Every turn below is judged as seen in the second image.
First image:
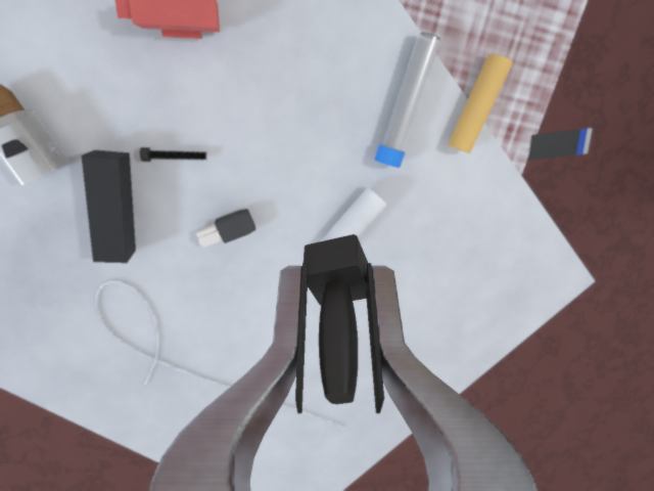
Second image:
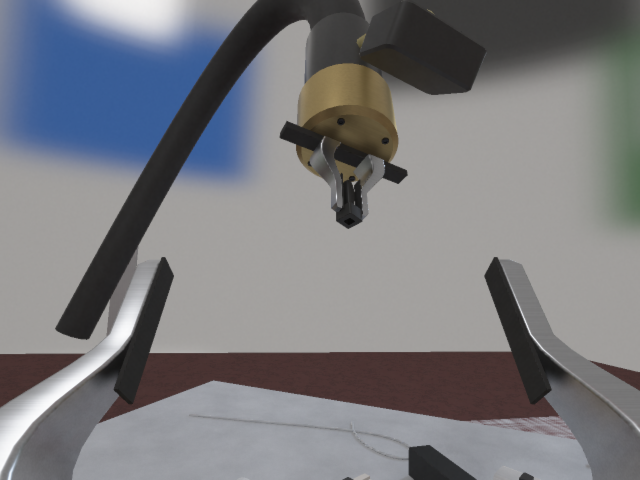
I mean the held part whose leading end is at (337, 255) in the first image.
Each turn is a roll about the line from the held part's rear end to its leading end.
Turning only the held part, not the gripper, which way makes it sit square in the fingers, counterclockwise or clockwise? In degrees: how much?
19 degrees counterclockwise
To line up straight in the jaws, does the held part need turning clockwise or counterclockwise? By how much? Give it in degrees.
19 degrees counterclockwise
